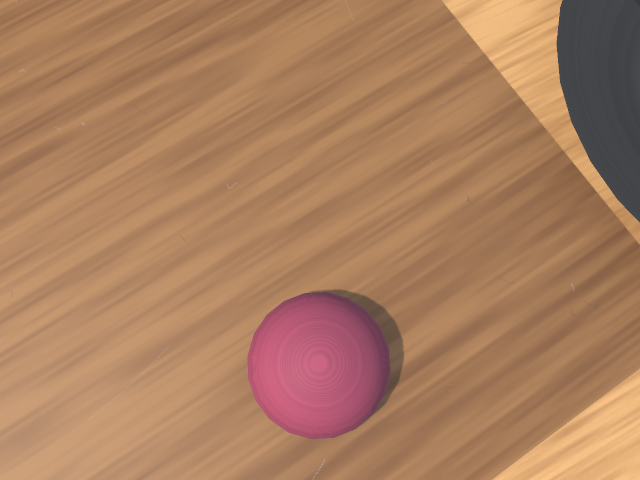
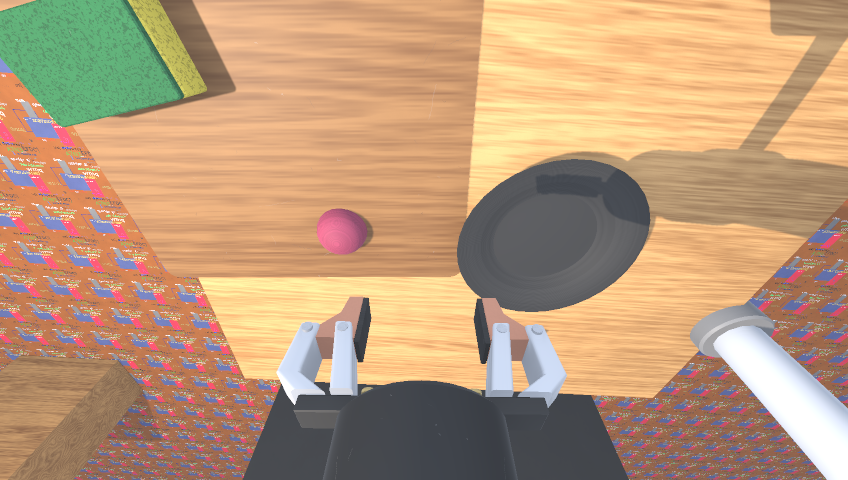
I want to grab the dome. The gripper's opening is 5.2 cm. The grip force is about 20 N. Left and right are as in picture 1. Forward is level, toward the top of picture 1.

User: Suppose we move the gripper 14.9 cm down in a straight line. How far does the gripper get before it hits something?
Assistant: All the way
